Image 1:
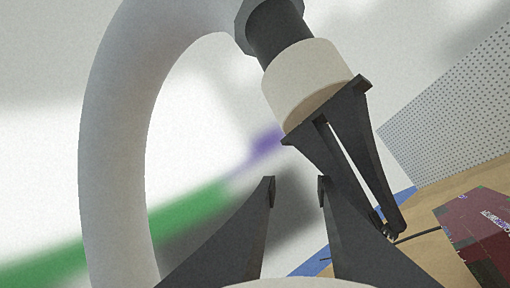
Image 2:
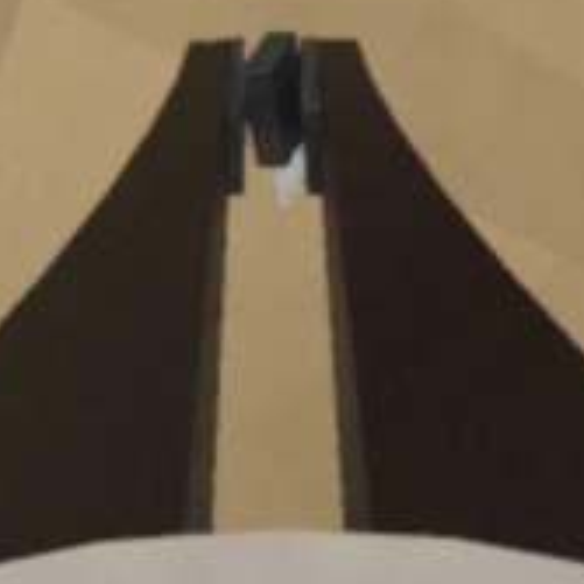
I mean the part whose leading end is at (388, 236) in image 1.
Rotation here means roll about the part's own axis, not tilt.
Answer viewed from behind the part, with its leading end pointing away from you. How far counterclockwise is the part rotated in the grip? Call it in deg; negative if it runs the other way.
-20

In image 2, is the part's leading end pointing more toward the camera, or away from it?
away

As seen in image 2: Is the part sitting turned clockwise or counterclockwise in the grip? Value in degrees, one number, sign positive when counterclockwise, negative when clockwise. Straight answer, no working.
-20

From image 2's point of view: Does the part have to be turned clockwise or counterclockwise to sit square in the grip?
counterclockwise
